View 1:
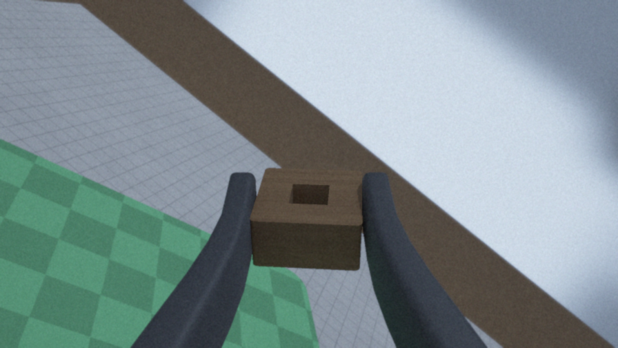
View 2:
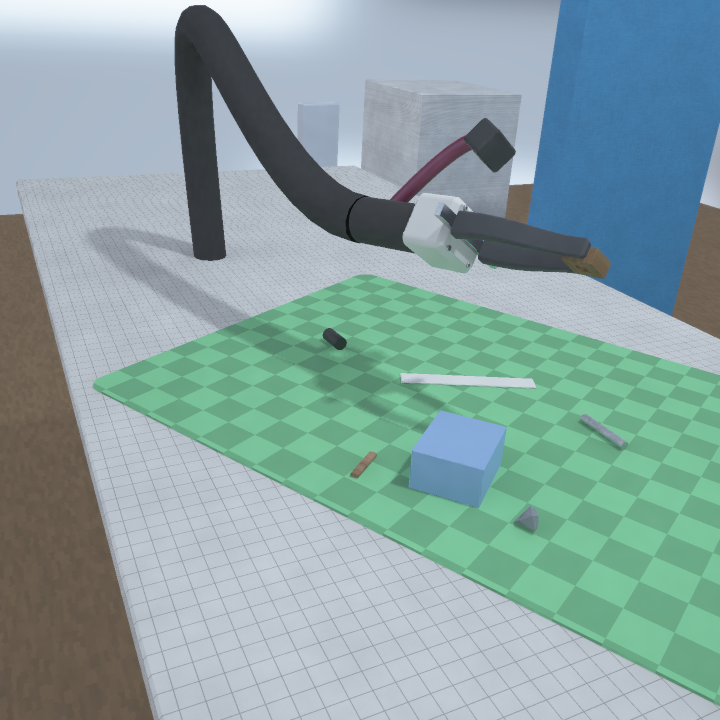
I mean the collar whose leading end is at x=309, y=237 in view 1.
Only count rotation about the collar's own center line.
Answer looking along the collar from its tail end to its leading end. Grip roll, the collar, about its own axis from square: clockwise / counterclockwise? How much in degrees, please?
clockwise, 5 degrees
